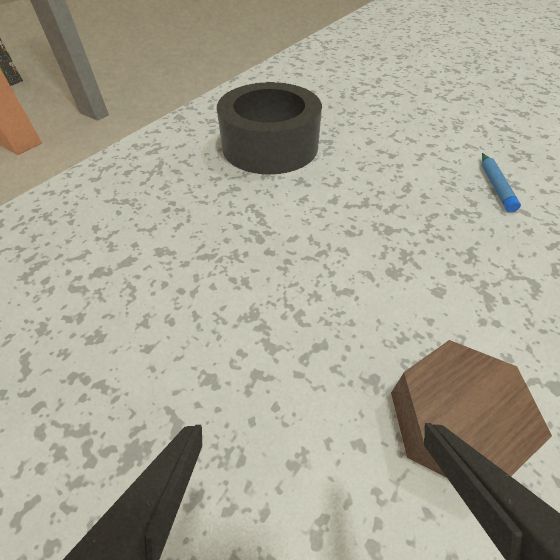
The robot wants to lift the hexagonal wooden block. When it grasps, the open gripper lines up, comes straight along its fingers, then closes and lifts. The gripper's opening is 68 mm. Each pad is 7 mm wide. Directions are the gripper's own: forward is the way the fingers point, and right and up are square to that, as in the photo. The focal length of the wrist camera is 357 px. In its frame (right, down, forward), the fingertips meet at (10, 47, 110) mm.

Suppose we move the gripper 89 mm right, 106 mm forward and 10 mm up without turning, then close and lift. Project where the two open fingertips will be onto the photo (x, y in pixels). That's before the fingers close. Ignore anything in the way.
(387, 323) and (500, 323)

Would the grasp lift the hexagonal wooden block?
No
